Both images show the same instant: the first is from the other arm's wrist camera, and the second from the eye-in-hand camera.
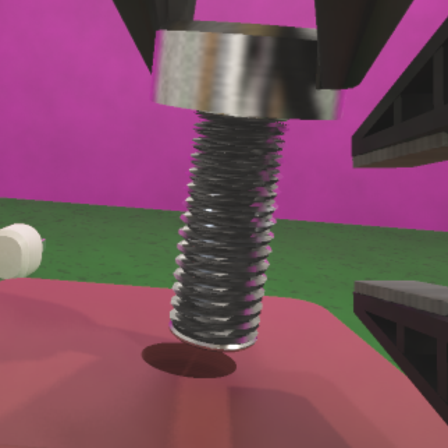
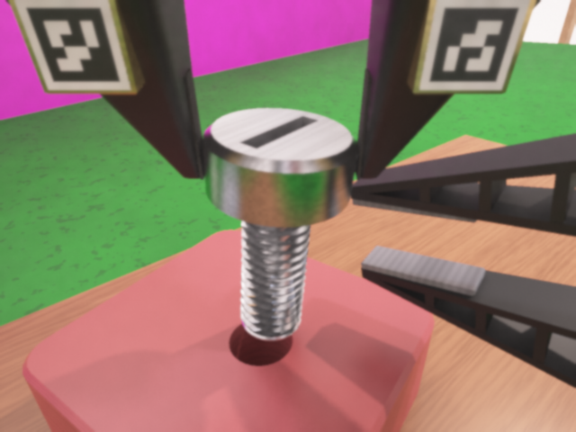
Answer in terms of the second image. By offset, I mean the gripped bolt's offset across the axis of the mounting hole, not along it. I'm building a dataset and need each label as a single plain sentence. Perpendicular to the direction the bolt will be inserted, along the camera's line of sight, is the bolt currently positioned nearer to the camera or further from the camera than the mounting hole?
It is positioned further from the camera.
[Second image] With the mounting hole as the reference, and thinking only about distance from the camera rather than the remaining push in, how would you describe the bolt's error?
Further from the camera than the target
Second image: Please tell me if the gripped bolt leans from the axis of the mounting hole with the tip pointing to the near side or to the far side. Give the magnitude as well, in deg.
Far side, 3.3 deg
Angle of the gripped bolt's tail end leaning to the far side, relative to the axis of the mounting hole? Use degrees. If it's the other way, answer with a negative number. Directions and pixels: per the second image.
-3.3
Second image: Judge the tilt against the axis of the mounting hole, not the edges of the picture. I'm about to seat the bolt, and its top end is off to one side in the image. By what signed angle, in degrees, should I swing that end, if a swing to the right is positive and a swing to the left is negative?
-4.0°
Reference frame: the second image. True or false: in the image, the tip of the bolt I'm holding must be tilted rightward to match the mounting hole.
True
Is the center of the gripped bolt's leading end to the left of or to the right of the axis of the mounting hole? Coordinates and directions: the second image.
Right
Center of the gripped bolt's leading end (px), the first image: [211, 333]
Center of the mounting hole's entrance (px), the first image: [188, 359]
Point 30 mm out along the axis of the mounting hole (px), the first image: [202, 227]
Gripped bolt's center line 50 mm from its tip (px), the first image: [243, 105]
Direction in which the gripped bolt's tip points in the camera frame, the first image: [-0.08, 0.96, 0.25]
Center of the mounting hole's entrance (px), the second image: [261, 340]
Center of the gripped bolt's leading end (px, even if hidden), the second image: [270, 319]
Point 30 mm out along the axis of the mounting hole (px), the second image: [256, 267]
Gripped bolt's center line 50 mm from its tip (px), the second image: [278, 185]
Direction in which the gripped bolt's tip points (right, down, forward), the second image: [-0.08, 0.83, 0.55]
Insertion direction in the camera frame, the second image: [0.00, 0.86, 0.51]
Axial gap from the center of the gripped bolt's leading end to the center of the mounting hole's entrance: 6.6 mm
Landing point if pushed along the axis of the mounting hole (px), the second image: [271, 333]
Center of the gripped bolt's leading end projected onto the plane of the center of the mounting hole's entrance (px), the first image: [208, 362]
